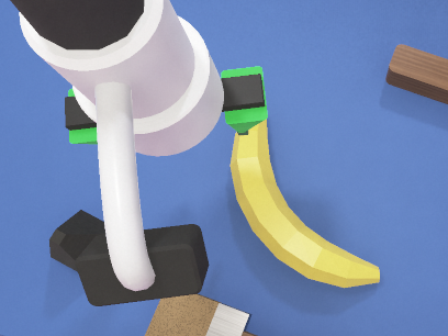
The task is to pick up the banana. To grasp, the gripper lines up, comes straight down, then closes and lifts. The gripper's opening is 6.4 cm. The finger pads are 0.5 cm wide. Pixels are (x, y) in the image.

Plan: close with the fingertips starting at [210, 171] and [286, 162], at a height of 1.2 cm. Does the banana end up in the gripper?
Yes.
